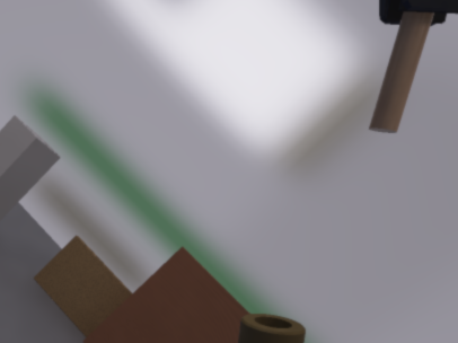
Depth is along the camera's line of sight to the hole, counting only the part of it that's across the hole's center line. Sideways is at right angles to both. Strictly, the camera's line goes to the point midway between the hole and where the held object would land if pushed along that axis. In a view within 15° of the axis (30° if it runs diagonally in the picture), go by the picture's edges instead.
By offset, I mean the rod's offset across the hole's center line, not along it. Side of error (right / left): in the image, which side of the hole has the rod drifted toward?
Right

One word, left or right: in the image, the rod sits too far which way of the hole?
right

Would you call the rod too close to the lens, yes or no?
No

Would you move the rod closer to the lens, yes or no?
Yes

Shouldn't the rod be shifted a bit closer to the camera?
Yes

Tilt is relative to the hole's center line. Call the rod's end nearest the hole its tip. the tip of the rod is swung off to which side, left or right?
left
